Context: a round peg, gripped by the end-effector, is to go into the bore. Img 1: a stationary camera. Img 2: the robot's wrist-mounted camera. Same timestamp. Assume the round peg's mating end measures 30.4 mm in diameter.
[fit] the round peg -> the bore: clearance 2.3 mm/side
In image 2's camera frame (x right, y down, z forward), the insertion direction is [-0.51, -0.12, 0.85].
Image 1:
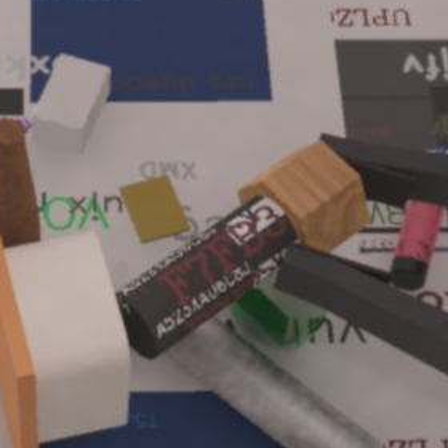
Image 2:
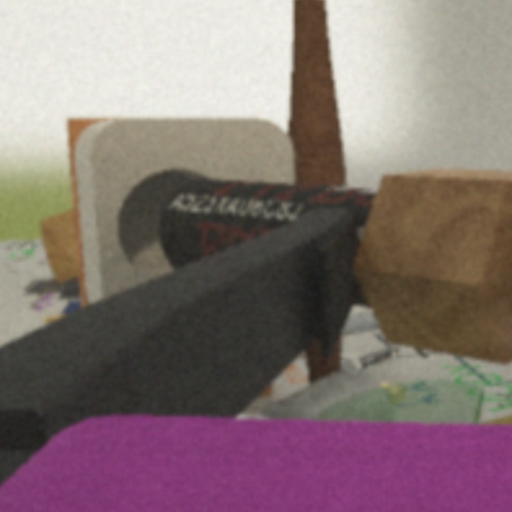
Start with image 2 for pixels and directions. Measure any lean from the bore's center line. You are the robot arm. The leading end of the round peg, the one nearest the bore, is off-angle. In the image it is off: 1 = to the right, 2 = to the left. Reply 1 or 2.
2
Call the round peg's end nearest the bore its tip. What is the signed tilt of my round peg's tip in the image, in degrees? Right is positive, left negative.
-26°
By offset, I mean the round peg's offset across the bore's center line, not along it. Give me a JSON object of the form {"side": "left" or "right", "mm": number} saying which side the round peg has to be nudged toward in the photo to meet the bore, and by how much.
{"side": "left", "mm": 4.9}
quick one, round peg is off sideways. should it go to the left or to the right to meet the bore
to the left
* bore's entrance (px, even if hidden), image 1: x=114, y=342
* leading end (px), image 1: x=132, y=327
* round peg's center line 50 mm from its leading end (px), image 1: x=226, y=261
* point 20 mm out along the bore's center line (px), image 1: x=163, y=331
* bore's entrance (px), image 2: x=179, y=226
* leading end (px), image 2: x=203, y=229
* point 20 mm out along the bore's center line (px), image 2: x=195, y=233
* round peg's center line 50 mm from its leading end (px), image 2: x=330, y=243
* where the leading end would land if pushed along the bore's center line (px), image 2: x=195, y=227
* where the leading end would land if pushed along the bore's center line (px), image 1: x=110, y=332
